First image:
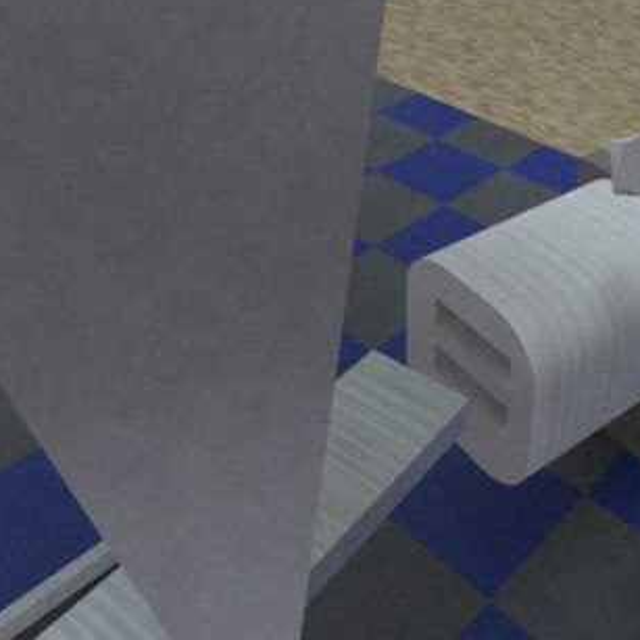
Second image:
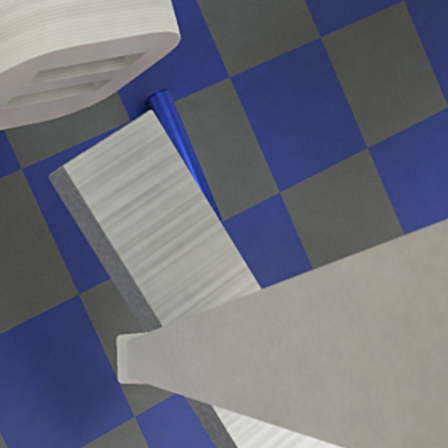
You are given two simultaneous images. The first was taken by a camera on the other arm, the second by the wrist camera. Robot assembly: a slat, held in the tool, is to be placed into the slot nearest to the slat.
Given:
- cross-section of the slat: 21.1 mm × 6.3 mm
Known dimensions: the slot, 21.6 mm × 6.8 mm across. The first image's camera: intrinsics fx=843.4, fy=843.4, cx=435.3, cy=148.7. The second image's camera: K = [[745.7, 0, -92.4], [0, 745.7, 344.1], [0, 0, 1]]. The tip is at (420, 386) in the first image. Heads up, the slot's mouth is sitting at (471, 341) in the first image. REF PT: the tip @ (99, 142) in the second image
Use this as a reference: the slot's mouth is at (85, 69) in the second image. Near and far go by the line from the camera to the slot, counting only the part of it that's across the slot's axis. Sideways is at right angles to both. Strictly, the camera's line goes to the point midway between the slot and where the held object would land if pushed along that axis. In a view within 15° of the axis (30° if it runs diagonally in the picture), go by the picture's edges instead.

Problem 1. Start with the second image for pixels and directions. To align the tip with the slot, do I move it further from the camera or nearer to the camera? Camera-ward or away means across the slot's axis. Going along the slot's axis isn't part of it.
nearer
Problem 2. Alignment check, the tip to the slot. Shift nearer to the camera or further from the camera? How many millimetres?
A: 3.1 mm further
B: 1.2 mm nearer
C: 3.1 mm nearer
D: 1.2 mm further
C
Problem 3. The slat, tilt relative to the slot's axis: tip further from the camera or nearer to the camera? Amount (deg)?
8° nearer
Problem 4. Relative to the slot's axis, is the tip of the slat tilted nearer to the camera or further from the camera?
nearer
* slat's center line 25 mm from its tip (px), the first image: (327, 476)
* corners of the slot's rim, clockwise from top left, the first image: (435, 297), (511, 361), (509, 389), (435, 324)
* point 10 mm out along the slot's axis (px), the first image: (428, 364)
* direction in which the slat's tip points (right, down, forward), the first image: [0.57, -0.36, 0.74]
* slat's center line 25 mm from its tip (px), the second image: (171, 260)
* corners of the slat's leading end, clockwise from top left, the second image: (47, 176), (62, 165), (151, 109), (133, 122)
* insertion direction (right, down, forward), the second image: [-0.26, -0.96, -0.01]
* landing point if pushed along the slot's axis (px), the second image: (81, 75)
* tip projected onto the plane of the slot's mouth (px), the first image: (473, 357)
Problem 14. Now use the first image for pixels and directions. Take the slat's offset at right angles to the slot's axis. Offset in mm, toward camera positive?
-1.9 mm
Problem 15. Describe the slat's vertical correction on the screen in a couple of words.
Move it up
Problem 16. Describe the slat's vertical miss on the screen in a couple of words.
Too far down
